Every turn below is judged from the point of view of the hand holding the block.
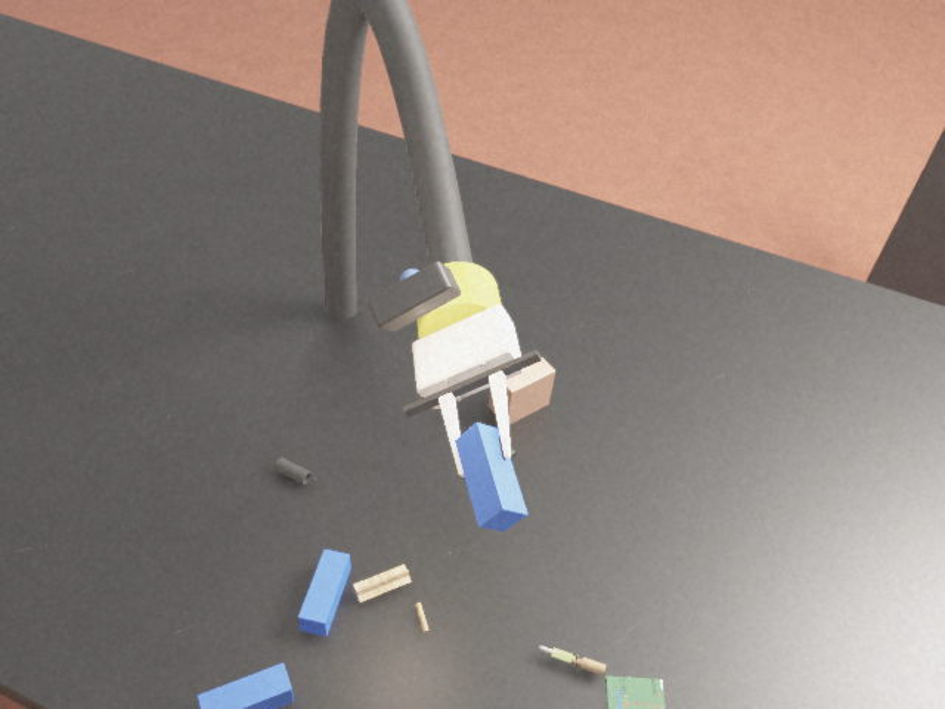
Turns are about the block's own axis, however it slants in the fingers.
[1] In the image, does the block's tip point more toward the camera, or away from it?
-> Toward
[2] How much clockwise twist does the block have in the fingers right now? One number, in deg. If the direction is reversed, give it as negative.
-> 24
